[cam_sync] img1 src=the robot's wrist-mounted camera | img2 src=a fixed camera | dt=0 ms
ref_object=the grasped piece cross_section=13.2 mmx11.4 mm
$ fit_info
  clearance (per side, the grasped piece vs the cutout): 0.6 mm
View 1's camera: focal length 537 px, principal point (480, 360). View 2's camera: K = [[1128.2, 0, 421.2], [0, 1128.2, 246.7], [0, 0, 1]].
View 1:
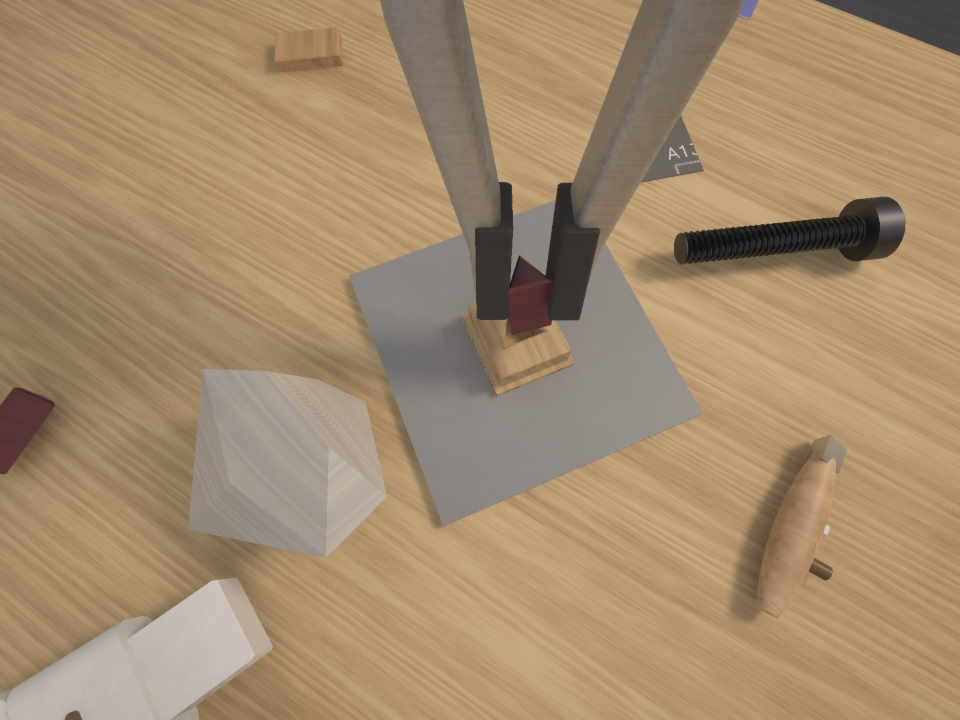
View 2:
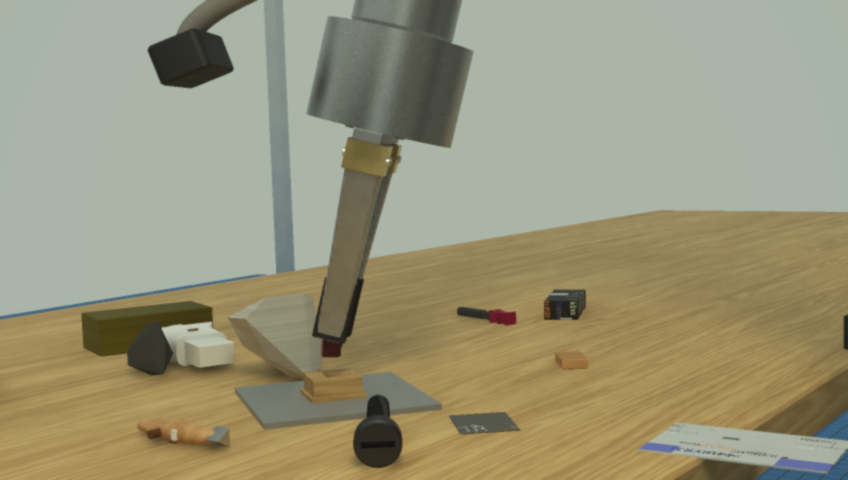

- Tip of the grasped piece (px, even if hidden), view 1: (528, 321)
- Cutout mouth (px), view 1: (518, 328)
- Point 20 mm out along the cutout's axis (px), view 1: (522, 303)
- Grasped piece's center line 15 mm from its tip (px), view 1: (527, 297)
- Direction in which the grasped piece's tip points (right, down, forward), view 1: [0.11, 0.41, 0.91]
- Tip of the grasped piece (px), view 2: (327, 356)
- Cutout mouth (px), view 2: (332, 374)
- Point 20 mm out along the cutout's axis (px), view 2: (331, 340)
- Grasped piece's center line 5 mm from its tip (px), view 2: (328, 348)
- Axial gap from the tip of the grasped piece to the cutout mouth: 11 mm
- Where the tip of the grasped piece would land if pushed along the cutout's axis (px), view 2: (328, 375)
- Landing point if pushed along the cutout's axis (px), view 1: (526, 333)
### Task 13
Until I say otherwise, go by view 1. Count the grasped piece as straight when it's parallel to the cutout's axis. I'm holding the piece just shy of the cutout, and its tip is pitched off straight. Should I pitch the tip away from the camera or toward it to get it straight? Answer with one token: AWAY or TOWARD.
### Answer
AWAY
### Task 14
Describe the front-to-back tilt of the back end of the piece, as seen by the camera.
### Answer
Leaning away from the camera
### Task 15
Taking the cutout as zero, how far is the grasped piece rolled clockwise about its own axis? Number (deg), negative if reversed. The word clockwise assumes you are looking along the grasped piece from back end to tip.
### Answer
9
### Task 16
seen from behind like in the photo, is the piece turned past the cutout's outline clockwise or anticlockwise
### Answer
clockwise
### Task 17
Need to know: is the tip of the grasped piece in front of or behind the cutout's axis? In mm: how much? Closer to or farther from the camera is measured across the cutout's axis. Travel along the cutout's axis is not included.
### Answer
2 mm in front
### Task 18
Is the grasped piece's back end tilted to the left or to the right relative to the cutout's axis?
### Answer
Left
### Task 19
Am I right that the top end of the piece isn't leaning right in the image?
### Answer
Yes
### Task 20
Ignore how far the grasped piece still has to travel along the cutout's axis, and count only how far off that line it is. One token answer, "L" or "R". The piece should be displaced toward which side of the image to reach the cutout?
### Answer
L
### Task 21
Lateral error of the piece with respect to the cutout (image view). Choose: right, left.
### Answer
Right
